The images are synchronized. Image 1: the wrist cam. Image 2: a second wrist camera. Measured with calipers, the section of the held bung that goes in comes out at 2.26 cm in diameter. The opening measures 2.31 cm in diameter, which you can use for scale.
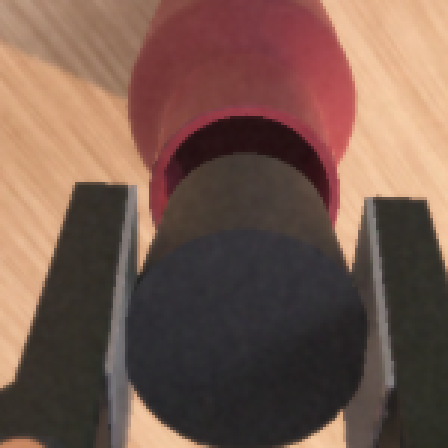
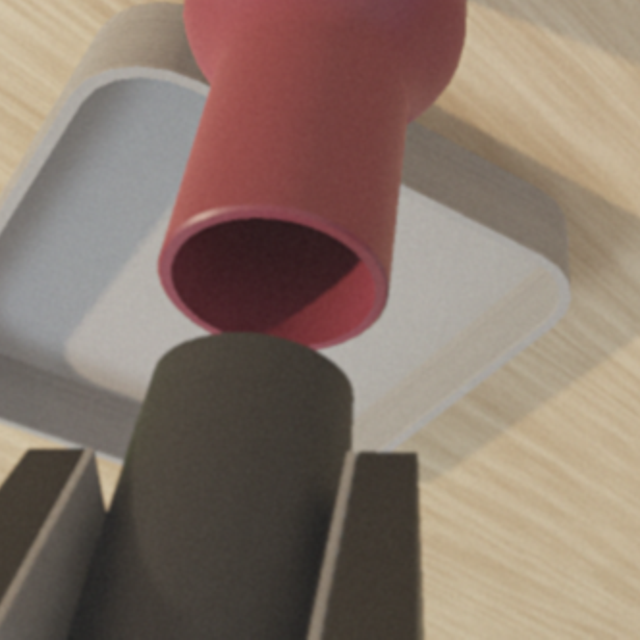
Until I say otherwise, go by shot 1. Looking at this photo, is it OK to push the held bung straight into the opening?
Yes. It's lined up and straight, so slide it straight in.

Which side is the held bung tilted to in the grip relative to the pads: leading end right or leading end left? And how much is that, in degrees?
Right, 1°
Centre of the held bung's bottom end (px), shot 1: (245, 236)
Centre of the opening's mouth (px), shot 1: (244, 199)
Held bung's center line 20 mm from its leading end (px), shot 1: (245, 299)
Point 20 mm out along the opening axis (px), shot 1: (246, 255)
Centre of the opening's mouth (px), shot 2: (273, 286)
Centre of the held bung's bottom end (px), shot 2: (254, 390)
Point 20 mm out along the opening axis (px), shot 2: (242, 440)
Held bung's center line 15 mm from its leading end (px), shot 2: (229, 526)
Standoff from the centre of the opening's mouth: 14 mm
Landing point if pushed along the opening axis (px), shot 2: (275, 286)
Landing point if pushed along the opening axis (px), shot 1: (243, 199)

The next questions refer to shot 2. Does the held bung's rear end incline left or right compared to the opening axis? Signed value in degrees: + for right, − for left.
1

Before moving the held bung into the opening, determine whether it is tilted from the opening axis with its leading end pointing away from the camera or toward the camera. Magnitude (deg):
Toward, 1°
